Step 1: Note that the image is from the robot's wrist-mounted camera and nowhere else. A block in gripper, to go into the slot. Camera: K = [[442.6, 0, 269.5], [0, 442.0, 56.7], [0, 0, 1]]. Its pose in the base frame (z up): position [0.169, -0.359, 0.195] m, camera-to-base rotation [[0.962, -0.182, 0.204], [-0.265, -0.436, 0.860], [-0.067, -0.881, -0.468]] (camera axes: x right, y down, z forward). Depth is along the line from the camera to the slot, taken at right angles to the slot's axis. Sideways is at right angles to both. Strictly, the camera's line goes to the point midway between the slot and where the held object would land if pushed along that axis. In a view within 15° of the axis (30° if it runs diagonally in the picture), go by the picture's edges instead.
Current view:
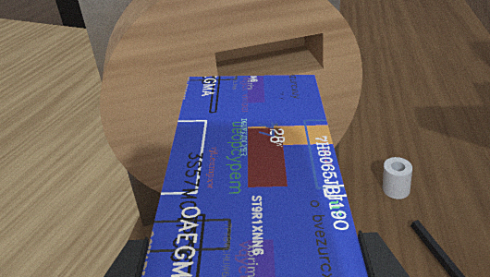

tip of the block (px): (252, 92)
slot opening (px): (271, 61)
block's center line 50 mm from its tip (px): (253, 199)
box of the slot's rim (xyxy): [214, 33, 323, 89]
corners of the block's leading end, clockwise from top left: (188, 76), (314, 74), (312, 108), (191, 110)
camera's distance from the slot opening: 18.9 cm
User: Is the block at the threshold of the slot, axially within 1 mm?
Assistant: no
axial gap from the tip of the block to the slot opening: 31 mm
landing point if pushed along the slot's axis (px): (234, 54)
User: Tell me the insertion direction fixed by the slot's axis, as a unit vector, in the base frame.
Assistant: [0.00, 1.00, 0.00]
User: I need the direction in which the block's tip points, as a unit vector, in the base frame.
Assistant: [0.22, 0.97, 0.00]
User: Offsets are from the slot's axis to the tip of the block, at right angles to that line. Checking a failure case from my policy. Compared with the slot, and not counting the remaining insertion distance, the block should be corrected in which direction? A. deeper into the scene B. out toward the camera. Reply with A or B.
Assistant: A
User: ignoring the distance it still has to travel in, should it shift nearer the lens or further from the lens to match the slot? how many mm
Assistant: further from the lens, 11 mm
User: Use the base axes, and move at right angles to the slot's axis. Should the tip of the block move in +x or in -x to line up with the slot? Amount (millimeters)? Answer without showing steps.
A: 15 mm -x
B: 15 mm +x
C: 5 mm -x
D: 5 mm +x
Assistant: B
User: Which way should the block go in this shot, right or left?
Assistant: It should go right.
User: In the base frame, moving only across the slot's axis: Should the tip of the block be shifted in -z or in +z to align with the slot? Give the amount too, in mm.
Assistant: -z, 6 mm
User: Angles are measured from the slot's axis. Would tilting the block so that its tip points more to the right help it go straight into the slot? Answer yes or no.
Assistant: no
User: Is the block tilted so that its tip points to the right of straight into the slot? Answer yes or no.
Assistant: yes
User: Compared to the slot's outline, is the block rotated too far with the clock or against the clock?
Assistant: with
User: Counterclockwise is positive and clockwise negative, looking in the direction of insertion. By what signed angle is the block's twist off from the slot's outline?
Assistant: -4°
